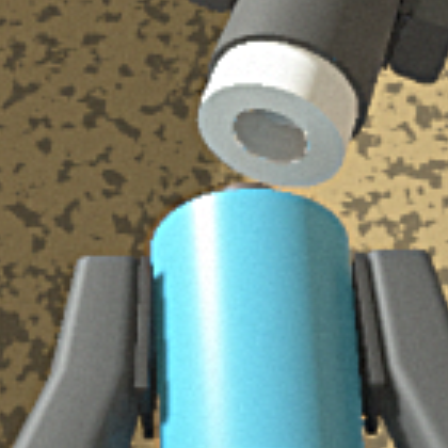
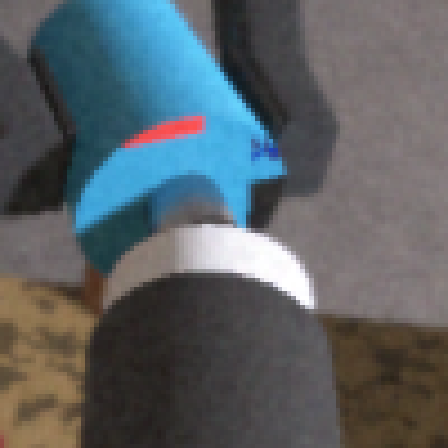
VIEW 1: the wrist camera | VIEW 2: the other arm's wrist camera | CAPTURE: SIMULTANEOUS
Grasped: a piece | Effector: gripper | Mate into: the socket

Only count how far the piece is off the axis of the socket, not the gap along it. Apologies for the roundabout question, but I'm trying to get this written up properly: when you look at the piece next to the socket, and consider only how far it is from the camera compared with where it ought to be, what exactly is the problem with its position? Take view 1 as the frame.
It's too far from the camera
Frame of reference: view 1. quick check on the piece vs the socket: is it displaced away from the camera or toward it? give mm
away from the camera, 1.4 mm
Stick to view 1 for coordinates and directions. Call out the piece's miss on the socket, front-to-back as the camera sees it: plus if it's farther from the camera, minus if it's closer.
+1.4 mm
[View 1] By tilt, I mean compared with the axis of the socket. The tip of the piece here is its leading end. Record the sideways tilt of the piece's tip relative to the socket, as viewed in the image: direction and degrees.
Left, 19°
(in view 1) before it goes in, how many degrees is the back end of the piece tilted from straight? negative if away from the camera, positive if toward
+4°
